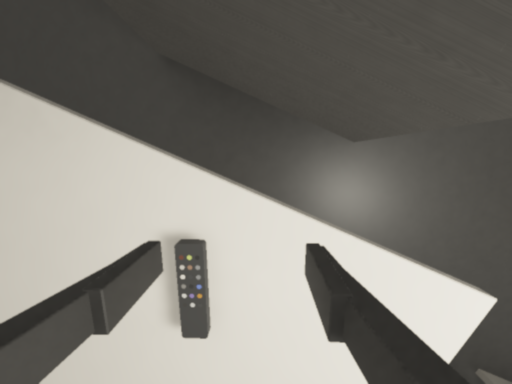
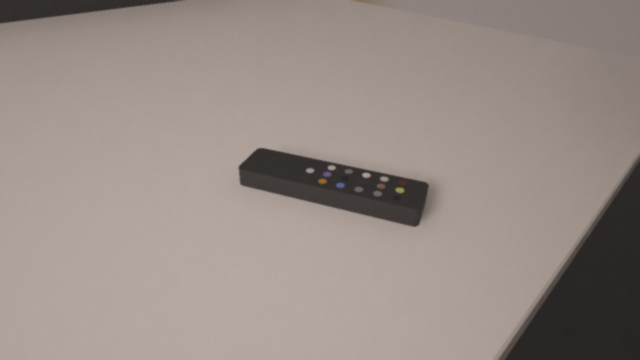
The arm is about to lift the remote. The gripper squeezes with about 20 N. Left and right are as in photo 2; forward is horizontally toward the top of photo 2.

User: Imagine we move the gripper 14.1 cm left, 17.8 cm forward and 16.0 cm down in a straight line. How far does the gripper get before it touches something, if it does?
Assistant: All the way
